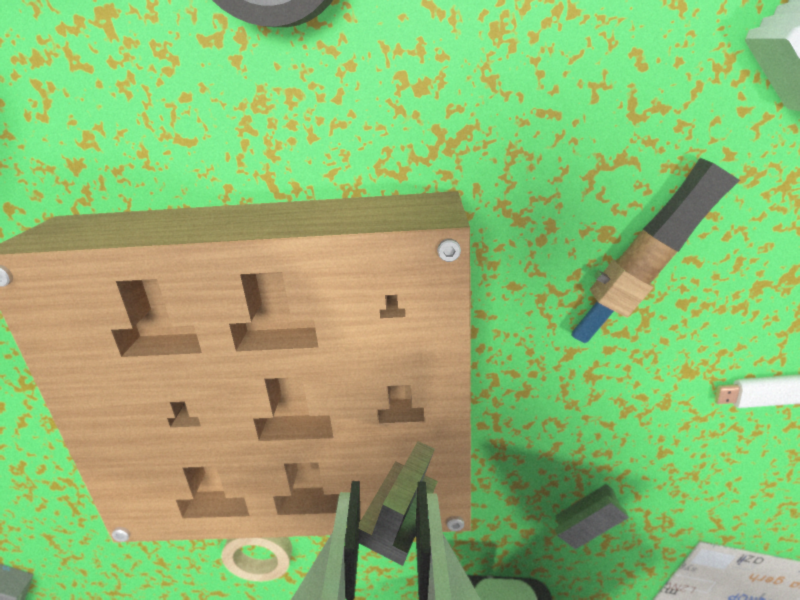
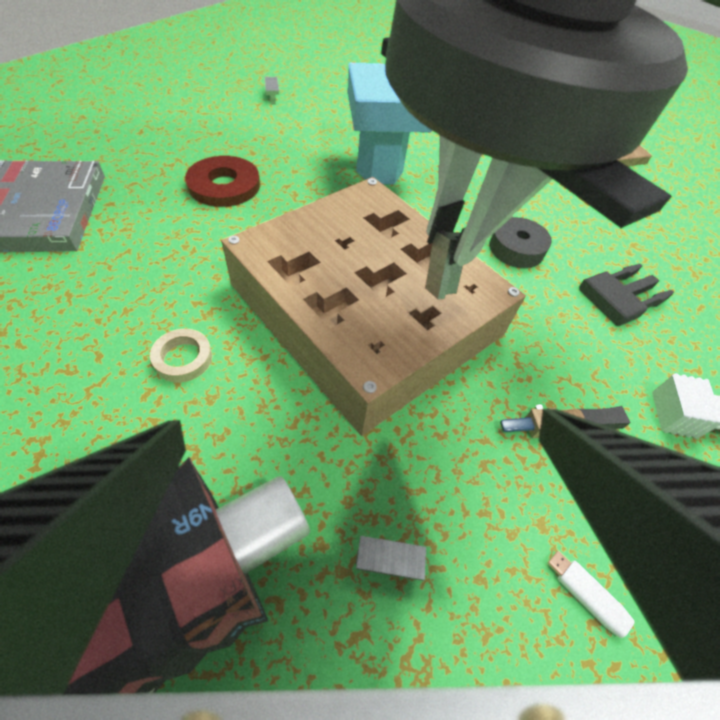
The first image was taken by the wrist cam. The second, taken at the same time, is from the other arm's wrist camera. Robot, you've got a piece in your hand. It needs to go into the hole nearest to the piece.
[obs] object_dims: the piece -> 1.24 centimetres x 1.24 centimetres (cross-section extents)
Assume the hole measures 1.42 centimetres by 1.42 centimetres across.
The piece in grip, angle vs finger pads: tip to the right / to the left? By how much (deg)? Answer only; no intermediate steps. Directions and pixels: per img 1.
18° right
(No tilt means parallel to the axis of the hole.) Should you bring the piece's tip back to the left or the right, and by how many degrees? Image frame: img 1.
The left, 17°
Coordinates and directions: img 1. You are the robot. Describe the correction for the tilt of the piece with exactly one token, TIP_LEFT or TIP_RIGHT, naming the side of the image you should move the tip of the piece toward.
TIP_LEFT
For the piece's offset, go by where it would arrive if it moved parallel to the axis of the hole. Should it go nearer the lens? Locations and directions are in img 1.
Yes
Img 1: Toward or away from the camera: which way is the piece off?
Away from the camera
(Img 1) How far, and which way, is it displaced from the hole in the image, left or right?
5.4 mm right
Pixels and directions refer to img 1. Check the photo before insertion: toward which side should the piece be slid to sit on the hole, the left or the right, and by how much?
The left, 5.4 mm
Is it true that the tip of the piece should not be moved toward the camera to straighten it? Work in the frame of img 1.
No
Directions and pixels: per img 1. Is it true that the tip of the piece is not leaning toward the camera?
Yes
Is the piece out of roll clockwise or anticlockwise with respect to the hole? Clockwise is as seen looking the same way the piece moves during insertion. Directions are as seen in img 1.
clockwise
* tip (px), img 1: [419, 463]
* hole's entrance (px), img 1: [400, 405]
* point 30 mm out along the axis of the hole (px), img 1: [398, 481]
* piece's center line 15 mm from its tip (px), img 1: [402, 497]
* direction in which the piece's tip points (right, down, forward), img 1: [0.30, -0.23, 0.92]
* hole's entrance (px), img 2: [427, 315]
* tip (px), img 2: [442, 292]
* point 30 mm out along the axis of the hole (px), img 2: [441, 272]
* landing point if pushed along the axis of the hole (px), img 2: [432, 323]
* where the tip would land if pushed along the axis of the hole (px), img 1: [417, 409]
